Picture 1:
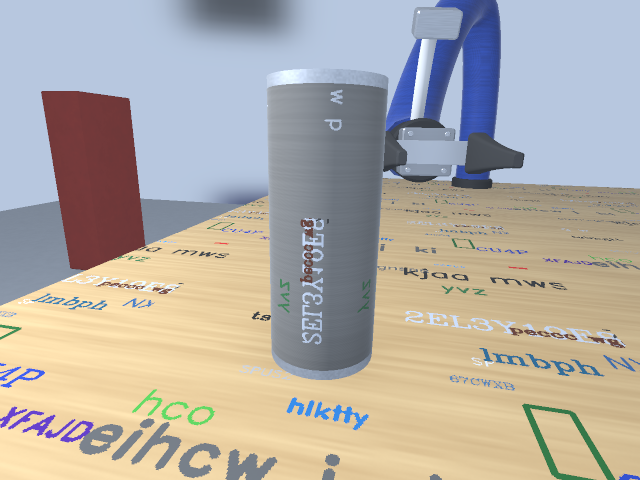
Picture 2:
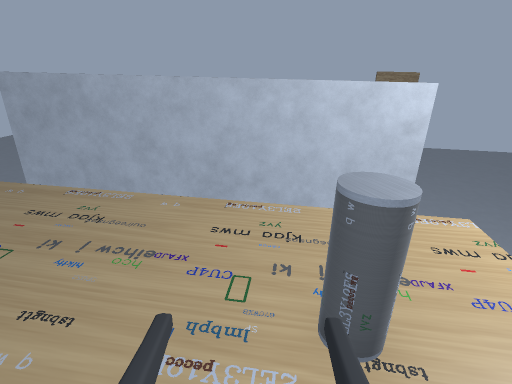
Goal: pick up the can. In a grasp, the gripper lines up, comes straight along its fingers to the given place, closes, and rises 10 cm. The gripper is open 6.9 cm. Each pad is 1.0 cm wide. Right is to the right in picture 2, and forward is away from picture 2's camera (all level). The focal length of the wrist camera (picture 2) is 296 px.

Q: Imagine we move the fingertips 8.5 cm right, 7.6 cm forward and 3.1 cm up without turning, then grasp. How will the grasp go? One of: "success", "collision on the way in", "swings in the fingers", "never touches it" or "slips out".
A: success

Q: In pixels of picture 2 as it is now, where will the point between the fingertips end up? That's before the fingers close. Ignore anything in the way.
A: (381, 197)

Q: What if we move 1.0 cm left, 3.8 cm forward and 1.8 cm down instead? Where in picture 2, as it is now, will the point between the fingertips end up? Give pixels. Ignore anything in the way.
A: (232, 295)

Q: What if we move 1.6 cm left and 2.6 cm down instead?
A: (214, 362)

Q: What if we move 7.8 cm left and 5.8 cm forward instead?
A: (128, 247)

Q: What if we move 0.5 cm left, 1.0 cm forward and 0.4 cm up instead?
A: (237, 298)
